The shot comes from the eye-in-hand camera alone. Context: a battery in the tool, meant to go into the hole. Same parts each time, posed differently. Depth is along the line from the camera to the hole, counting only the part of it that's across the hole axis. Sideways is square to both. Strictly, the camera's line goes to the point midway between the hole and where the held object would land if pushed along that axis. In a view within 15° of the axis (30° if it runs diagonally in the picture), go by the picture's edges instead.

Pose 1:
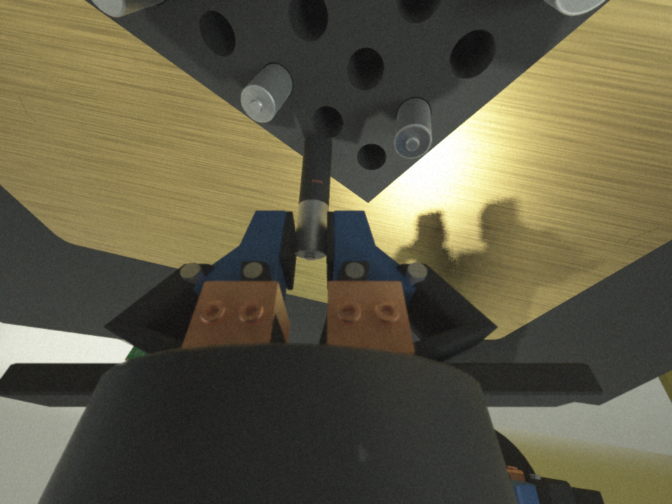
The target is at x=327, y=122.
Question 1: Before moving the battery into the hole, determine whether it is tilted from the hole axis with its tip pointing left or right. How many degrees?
left, 16°

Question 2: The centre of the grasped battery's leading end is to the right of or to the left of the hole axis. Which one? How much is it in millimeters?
0 mm

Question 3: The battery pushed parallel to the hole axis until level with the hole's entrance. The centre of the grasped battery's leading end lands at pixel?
x=319, y=141

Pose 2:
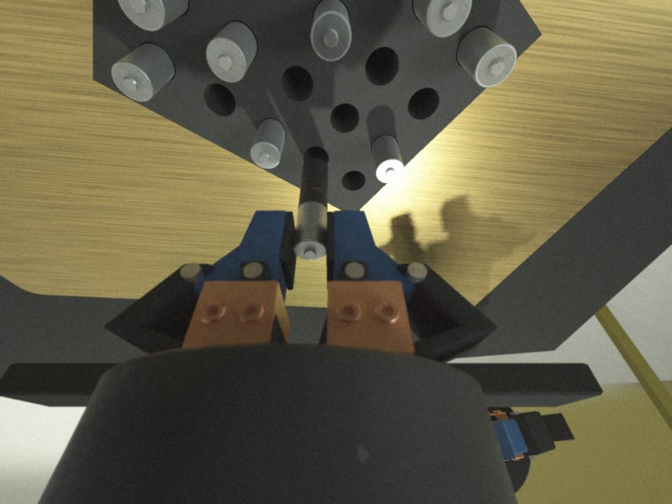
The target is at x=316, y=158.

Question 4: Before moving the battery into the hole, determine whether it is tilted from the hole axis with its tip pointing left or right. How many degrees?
0°

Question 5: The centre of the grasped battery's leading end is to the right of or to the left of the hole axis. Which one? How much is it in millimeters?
0 mm

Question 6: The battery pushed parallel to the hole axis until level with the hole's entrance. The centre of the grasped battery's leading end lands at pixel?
x=316, y=158

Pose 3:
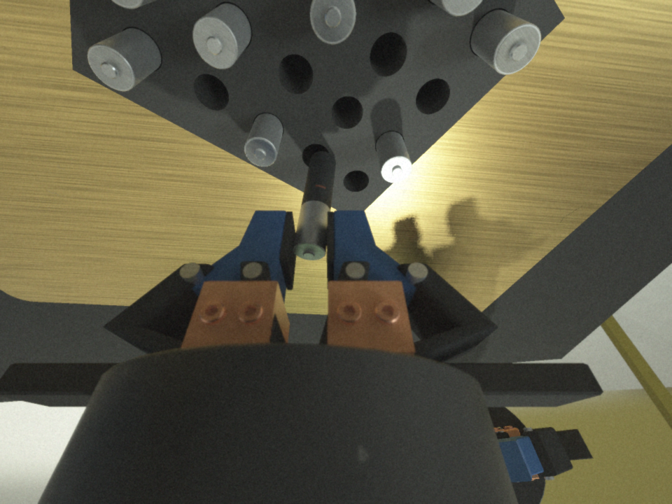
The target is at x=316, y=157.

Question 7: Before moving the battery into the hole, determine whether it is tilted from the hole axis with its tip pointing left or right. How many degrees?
right, 4°

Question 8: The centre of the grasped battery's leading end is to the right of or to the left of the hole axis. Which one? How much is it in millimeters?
right, 3 mm

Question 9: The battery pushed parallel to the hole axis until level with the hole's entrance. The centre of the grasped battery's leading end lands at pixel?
x=323, y=160

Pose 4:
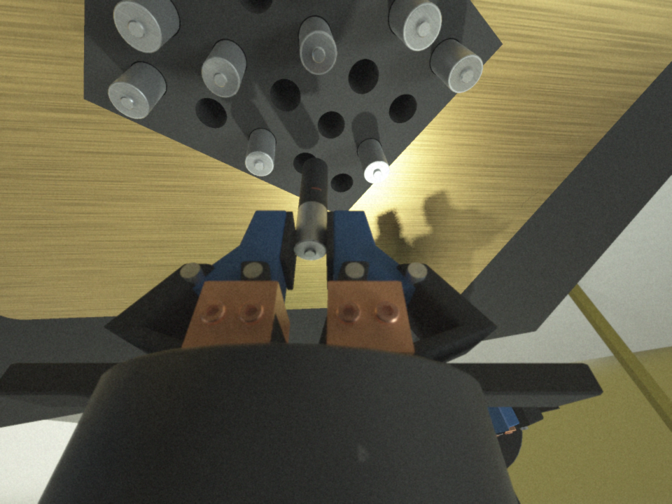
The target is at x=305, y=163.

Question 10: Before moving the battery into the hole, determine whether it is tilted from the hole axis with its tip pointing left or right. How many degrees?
right, 5°

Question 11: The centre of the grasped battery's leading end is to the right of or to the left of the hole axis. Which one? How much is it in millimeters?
right, 4 mm

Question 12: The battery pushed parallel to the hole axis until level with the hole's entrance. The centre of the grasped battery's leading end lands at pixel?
x=314, y=153

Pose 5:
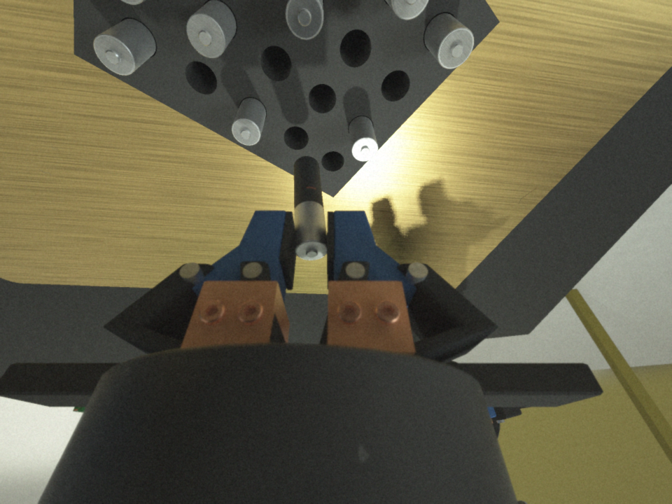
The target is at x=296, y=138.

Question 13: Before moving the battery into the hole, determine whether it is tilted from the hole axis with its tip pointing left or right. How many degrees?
left, 4°

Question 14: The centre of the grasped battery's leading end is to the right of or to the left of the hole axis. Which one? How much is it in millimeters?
right, 5 mm

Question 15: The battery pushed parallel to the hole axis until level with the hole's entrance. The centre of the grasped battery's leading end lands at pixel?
x=307, y=141
